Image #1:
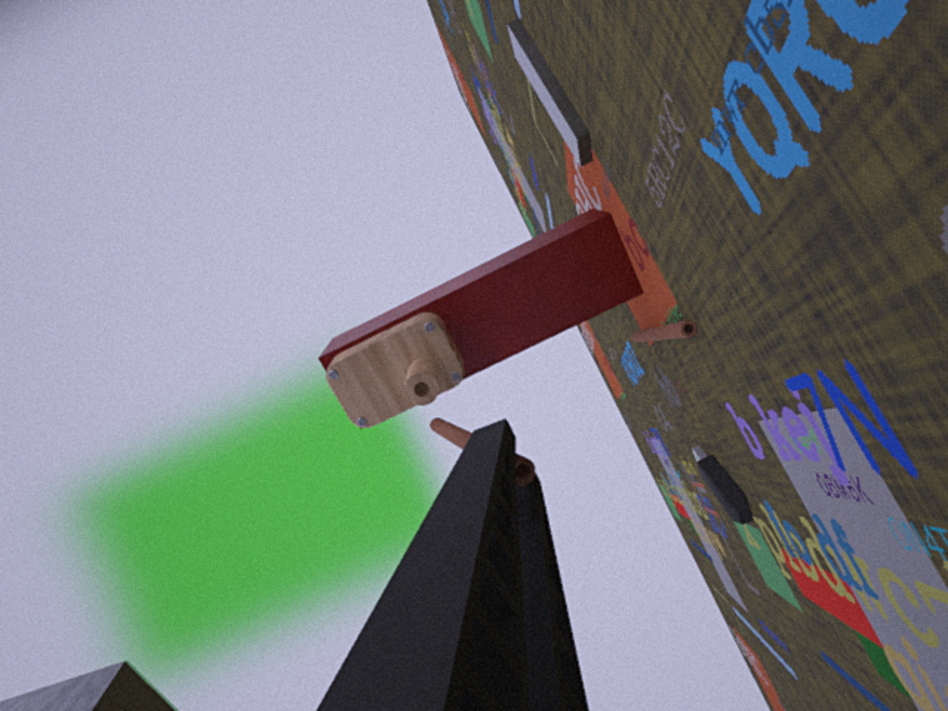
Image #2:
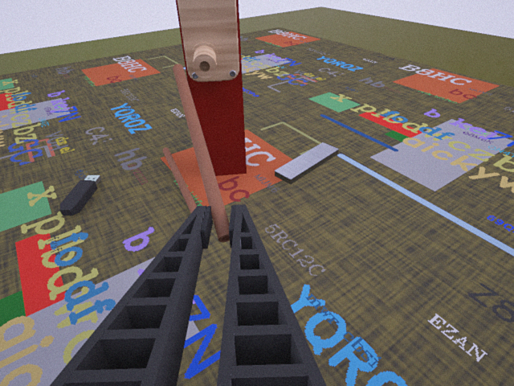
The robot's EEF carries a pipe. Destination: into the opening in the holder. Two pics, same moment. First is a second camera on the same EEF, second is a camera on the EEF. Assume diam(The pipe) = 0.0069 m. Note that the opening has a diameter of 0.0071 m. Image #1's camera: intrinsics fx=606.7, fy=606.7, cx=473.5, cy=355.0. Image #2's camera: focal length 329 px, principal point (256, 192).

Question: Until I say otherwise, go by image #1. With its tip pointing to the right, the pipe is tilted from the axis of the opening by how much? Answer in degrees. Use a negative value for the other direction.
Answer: -9
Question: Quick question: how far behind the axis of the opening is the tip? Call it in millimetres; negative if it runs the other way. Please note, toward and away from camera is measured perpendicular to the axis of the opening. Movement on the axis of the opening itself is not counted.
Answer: 15
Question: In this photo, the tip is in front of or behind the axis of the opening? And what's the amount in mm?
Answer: 15 mm behind
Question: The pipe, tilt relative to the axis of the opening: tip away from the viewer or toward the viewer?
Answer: Away
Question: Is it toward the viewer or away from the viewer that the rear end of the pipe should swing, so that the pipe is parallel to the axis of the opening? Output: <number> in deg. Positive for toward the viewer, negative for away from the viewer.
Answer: -19
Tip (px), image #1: (437, 424)
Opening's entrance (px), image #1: (421, 389)
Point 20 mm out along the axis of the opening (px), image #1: (419, 405)
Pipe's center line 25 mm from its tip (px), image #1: (446, 430)
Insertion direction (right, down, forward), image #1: [-0.03, -0.28, 0.96]
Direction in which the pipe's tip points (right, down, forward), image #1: [-0.22, 0.02, 0.97]
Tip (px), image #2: (178, 68)
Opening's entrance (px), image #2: (204, 66)
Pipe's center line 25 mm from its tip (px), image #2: (184, 92)
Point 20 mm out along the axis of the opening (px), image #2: (204, 75)
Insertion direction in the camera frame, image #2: [-0.11, -0.60, 0.79]
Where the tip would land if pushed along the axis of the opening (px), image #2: (178, 66)
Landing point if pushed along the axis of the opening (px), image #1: (437, 421)
